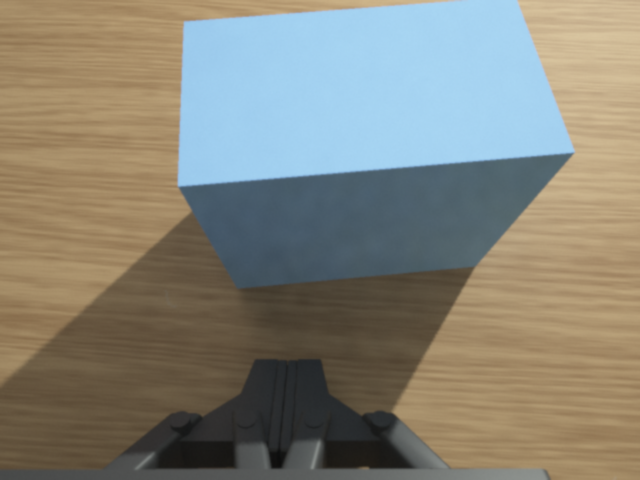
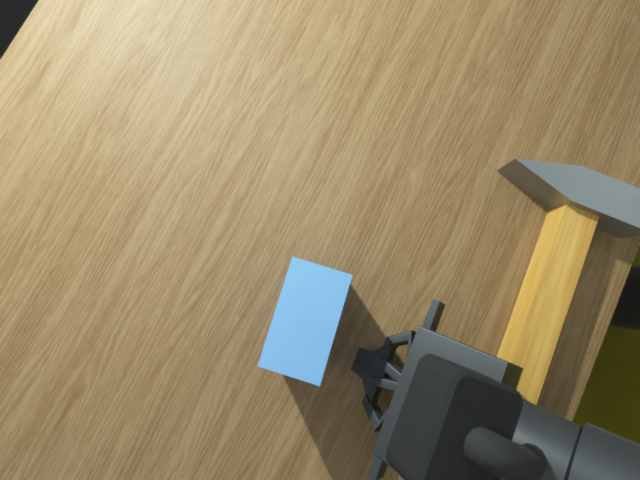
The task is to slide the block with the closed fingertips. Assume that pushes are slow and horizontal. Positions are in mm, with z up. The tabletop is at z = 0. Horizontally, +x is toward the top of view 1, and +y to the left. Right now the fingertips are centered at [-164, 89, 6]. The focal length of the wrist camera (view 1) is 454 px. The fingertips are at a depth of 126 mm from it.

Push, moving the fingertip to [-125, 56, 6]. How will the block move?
It slides, and turns counterclockwise by about 15° (seen from above).

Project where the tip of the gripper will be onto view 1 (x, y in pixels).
[397, 240]

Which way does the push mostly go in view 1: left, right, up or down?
up

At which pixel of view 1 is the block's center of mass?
[354, 165]

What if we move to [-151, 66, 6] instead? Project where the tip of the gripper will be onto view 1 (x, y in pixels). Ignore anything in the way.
[371, 325]
